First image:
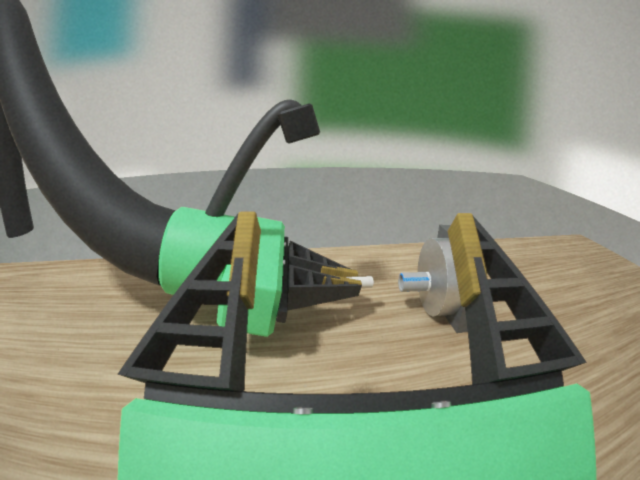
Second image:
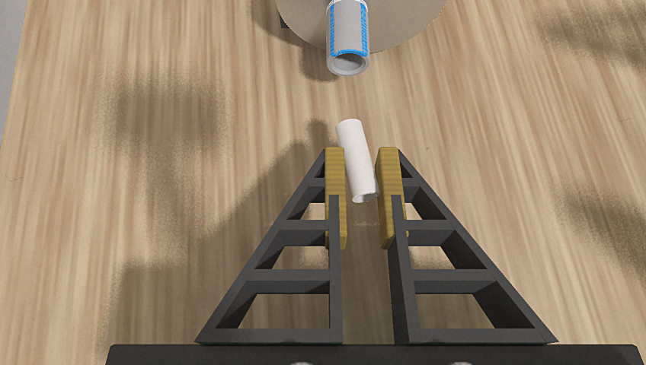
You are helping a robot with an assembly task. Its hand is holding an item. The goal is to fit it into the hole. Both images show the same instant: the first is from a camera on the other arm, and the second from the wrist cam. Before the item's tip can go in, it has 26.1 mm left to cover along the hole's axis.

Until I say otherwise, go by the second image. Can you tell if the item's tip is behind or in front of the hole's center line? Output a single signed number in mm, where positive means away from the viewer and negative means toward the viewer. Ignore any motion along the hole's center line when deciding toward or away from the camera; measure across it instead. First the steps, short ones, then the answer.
The second image: tip at (348, 126), hole at (348, 64)
The first image: tip at (370, 282), hole at (400, 282)
Let g be the gap along the axis, d the offset away from the second image's camera, and s the offset to the right in the second image
s ≈ -0.5 mm
In the second image it looks 20.7 mm out along the axis: 0.81 g + 0.59 d = 20.7
In the first image it looks -1.0 mm across the axis (down is positive): 0.91 d + 0.41 s = -1.0
Solving: g = 26.2 mm, d = -0.9 mm
Answer: -0.9
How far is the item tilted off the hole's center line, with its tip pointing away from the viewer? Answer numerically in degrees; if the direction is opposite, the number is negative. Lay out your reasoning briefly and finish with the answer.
If it were straight, the item would be seen about 64° from end-on
It's seen about 60° from end-on
Its back end leans 64 - 60 = 4° toward the viewer, so its tip points away from the viewer
Answer: +4
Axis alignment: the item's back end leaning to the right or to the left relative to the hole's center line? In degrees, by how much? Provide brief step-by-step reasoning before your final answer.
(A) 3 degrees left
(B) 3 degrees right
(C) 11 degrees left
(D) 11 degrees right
Tip at (348, 126)
20 mm back along its center line: (361, 177)
If it were straight, that would be at (349, 180)
The difference has a component of 11.8 px to the right
At about 3.02 px/mm, that's 11.8 / 3.02 = 3.9 mm
Its back end leans asin(3.9 / 20) = 11° that way, so its tip points to the left
Answer: D
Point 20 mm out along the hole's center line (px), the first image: (378, 283)
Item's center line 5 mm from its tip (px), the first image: (365, 282)
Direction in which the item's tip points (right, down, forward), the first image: [0.96, 0.00, 0.29]
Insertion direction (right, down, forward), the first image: [1.00, -0.01, 0.09]
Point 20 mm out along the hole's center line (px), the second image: (349, 111)
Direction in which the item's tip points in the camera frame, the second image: [-0.19, -0.91, 0.38]
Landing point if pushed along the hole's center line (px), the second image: (346, 63)
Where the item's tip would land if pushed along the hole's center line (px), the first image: (400, 281)
